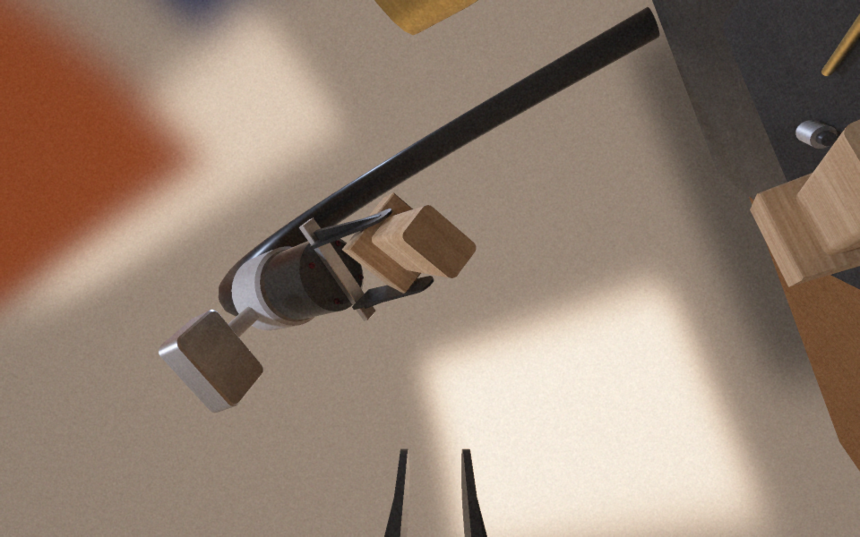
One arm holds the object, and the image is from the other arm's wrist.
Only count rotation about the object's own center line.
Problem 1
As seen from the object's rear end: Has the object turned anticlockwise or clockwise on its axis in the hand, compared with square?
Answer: Clockwise
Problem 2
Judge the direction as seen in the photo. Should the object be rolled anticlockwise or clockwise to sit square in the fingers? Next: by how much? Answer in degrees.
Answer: 18° clockwise
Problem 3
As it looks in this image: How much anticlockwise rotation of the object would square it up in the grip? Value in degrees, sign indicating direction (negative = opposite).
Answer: -18
